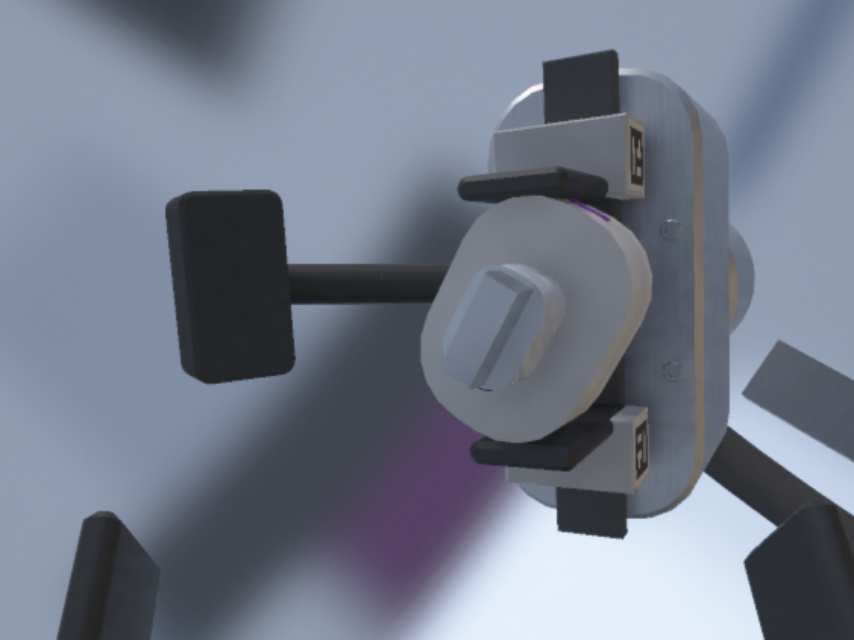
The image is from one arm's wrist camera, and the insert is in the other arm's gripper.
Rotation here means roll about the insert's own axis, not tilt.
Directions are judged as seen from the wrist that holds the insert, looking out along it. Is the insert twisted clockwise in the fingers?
No

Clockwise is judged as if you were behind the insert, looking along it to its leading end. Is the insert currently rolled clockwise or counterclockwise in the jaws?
Counterclockwise
